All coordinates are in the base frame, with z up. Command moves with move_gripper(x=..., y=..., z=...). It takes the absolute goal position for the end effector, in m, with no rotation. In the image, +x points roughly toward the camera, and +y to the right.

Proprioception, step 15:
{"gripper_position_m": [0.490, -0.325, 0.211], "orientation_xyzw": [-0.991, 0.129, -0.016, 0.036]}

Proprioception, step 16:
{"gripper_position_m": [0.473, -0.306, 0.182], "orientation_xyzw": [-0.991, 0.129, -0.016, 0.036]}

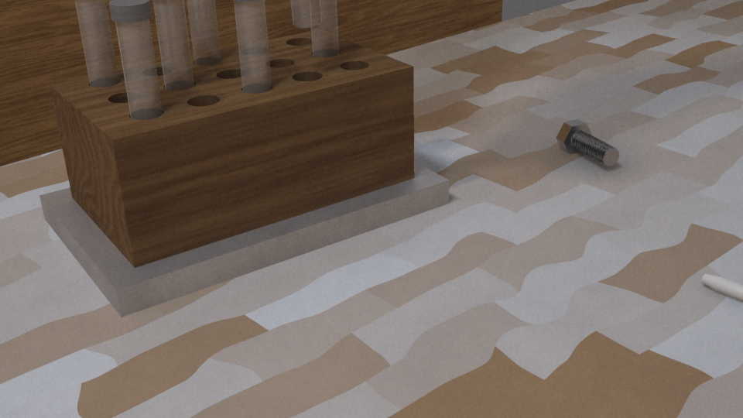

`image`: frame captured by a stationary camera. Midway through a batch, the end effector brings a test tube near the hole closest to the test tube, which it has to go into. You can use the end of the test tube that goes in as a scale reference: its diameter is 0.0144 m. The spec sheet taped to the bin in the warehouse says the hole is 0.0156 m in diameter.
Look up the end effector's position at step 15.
[0.490, -0.325, 0.211]
